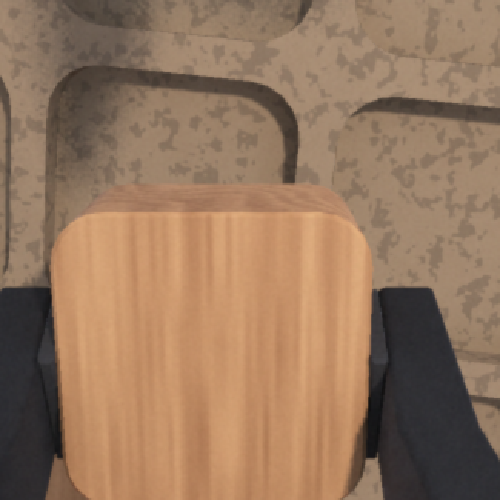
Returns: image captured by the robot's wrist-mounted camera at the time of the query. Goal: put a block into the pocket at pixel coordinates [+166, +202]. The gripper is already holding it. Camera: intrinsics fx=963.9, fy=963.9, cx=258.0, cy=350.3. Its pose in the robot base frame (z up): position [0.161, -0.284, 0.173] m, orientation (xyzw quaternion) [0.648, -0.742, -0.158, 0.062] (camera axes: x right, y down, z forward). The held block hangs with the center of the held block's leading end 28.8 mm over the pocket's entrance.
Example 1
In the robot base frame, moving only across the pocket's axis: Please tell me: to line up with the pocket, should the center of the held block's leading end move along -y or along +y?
+y

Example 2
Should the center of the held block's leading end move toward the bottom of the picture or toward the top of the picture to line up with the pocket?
up

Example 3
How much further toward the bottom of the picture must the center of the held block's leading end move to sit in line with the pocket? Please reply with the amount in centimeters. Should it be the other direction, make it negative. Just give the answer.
-1.1

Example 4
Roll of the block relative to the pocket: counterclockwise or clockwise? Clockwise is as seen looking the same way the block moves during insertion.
counterclockwise

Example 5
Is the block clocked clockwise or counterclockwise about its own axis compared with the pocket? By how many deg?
counterclockwise, 6 degrees

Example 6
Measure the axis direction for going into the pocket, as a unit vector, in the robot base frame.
[0.00, 0.00, -1.00]

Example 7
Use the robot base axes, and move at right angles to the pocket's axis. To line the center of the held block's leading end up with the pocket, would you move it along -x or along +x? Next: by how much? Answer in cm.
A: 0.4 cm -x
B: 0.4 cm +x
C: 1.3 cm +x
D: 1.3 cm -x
C
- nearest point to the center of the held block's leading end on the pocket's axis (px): [127, 236]

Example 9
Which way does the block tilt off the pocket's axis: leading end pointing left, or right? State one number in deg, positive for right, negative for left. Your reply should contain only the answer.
-6

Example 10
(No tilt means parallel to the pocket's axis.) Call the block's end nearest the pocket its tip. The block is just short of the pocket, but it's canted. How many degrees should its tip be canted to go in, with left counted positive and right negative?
-6°

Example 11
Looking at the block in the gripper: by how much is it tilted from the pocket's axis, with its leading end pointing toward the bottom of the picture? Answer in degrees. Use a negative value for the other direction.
+1
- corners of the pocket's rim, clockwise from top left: [47, 59], [305, 87], [278, 337], [42, 307]
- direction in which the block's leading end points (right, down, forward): [0.00, -0.30, 0.95]

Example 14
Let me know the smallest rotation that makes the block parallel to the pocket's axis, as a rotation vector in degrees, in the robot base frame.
[-6, 0, 0]
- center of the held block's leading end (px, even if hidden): [220, 314]
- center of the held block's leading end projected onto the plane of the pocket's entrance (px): [244, 268]
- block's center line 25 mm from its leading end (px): [212, 368]

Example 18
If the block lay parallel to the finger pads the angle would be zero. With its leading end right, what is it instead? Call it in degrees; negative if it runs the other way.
0
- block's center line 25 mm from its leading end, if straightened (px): [190, 370]
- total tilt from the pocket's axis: 6 degrees
